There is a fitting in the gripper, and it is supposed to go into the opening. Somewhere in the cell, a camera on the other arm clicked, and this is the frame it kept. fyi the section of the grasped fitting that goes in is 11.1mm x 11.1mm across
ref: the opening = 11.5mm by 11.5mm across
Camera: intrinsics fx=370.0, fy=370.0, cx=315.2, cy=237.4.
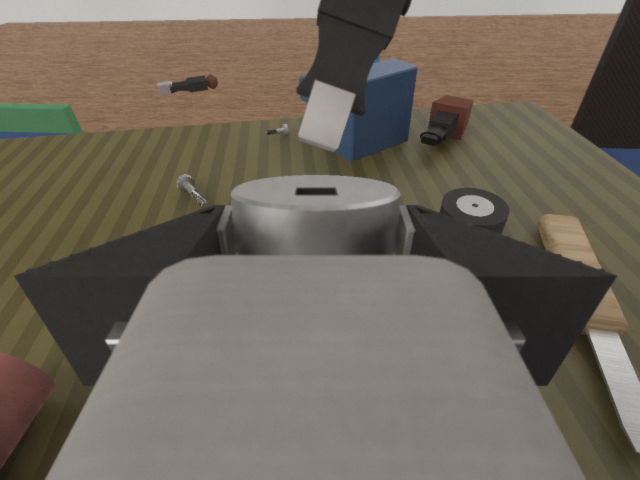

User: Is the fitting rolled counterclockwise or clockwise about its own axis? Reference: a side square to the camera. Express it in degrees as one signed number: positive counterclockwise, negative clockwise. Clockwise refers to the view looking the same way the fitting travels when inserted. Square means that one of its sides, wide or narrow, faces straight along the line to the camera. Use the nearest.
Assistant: +1

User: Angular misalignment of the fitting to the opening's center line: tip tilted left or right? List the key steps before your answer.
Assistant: Tip at (316, 144)
30 mm back along its center line: (351, 35)
If it were straight, that would be at (317, 23)
The difference has a component of 35.8 px right
At about 3.84 px/mm, that's 35.8 / 3.84 = 9.3 mm
Its tail end leans asin(9.3 / 30) = 18° that way, so its tip points left
Final answer: Left

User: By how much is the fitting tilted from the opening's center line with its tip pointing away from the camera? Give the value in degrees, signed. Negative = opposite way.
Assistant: -9

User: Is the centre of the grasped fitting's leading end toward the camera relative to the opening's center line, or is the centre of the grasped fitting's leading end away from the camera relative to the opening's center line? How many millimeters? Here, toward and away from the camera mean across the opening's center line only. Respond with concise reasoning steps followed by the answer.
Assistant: Tip at (316, 144), opening at (316, 191)
Gap along the axis ≈ 13.6 mm
Pushed straight in, it lands at (316, 193)
Its miss has a component of 1.8 px toward the camera
Scale that way ≈ 0.67 px/mm
Offset = 1.8 / 0.67 = 2.7 mm
Final answer: Toward, 2.7 mm
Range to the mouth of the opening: 11.1 cm
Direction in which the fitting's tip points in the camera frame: [-0.31, 0.94, 0.15]
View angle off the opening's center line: 79°
